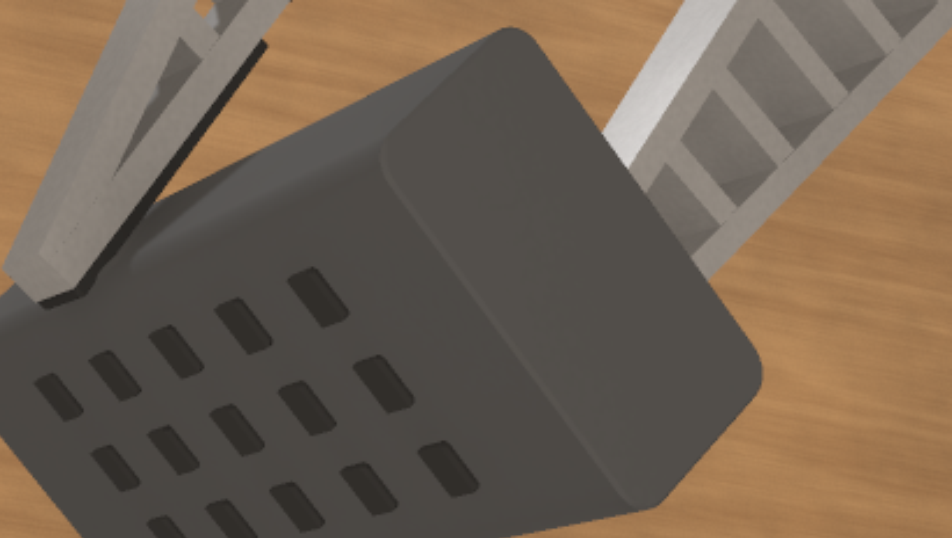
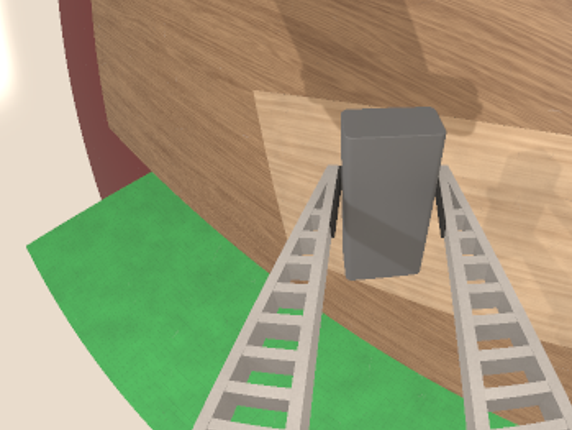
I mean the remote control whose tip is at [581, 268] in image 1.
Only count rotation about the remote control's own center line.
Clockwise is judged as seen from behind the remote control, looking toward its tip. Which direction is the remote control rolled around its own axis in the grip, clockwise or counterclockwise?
Counterclockwise
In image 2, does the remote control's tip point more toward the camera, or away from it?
Away
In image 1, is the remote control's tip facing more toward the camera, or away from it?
Toward
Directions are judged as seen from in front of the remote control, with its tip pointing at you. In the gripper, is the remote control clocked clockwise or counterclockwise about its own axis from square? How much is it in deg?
Clockwise, 9 deg
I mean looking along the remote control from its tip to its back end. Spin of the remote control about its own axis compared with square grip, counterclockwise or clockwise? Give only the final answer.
Clockwise
